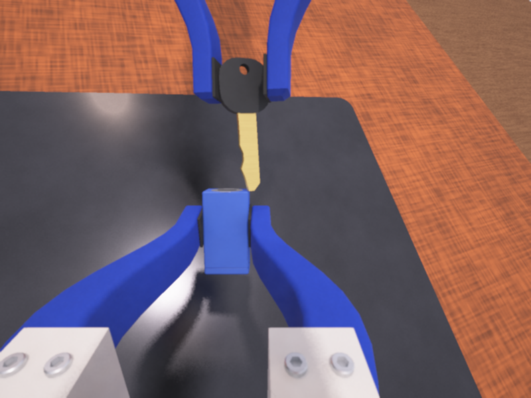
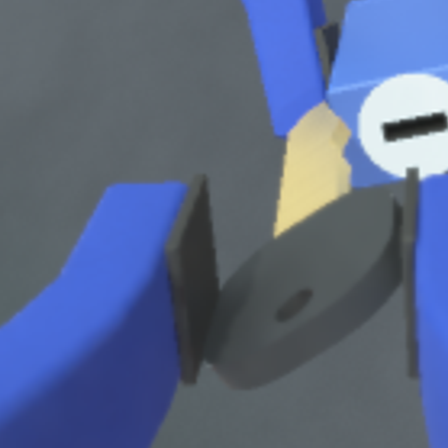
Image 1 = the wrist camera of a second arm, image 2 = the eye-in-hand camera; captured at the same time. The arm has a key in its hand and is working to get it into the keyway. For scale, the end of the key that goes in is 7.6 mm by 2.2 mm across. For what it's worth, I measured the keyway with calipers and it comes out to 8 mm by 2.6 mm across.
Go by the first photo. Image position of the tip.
[250, 190]

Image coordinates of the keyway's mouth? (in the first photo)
[227, 190]

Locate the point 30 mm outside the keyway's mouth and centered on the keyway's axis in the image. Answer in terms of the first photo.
[225, 118]

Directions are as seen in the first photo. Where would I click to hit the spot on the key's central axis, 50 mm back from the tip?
[242, 63]

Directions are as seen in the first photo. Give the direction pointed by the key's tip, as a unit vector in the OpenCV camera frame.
[0.06, 0.99, 0.13]

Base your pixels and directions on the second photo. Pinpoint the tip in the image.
[321, 112]

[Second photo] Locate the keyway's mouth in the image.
[415, 126]

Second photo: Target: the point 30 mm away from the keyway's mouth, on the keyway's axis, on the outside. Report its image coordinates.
[408, 246]

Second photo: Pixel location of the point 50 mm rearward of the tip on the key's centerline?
[303, 334]

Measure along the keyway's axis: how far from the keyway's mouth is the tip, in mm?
0.2 mm

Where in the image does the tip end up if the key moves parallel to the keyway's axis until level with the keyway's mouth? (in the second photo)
[322, 111]

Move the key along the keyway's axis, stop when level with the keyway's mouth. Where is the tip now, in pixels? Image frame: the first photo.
[250, 191]

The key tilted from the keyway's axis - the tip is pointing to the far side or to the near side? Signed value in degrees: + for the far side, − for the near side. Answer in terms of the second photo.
1

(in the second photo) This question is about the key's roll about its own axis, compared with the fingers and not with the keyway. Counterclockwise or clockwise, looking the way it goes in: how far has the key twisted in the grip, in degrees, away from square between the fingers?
counterclockwise, 32 degrees

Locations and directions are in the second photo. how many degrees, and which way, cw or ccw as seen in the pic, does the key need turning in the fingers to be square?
32° cw

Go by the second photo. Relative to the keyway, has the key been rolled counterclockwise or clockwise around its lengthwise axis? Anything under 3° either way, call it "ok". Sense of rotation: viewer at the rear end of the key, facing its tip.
Counterclockwise

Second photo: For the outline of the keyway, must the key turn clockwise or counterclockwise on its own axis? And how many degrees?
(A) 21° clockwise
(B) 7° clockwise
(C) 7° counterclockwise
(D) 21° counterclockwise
A

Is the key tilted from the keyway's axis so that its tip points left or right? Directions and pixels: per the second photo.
Left

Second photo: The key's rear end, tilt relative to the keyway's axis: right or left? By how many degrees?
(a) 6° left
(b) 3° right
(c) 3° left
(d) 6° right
b

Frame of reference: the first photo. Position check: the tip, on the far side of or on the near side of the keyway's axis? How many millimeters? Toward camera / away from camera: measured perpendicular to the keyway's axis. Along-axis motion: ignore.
Near side, 5.1 mm
